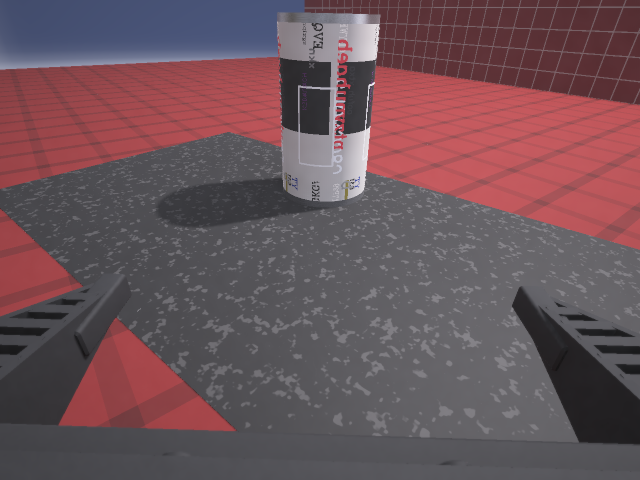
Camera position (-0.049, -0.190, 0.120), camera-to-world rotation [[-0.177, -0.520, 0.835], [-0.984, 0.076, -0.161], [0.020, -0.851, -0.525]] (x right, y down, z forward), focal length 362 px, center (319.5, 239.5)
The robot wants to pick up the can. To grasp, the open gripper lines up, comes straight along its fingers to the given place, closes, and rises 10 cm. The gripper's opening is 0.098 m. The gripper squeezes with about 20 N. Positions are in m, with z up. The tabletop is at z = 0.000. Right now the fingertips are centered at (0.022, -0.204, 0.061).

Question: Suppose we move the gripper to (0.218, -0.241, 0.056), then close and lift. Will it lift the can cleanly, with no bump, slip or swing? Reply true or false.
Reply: true

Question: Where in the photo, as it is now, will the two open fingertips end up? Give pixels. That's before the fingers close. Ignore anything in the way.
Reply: (255, 118) and (389, 121)

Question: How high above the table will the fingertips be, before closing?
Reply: 0.056 m

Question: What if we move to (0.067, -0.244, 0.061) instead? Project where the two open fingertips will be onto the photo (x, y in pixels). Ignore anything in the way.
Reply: (272, 199) and (532, 206)

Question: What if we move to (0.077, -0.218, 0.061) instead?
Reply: (204, 192) and (456, 199)
